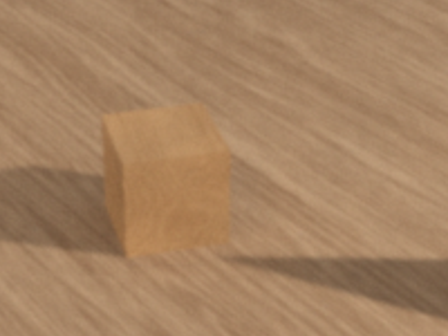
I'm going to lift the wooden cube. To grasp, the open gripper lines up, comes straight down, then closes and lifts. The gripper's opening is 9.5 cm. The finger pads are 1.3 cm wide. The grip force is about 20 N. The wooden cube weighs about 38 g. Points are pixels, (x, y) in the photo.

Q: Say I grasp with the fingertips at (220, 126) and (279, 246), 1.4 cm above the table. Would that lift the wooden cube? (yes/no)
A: no
